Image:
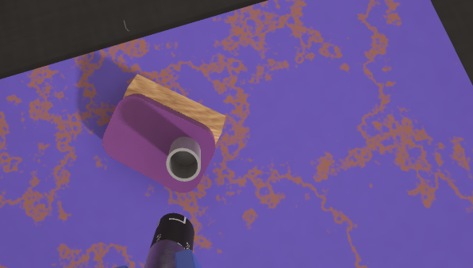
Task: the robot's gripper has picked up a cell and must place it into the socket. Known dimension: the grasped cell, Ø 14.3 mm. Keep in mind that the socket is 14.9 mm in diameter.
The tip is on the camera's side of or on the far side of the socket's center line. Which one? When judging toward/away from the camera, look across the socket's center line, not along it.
far side
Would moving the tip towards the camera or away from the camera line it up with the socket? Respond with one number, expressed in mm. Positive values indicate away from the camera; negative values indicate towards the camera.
-9
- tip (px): (175, 230)
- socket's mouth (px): (183, 164)
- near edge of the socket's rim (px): (185, 151)
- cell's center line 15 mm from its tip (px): (170, 255)
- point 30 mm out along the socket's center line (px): (179, 189)
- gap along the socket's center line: 45 mm
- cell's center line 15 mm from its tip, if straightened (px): (172, 254)
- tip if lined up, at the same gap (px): (177, 206)
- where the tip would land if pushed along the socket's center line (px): (182, 182)
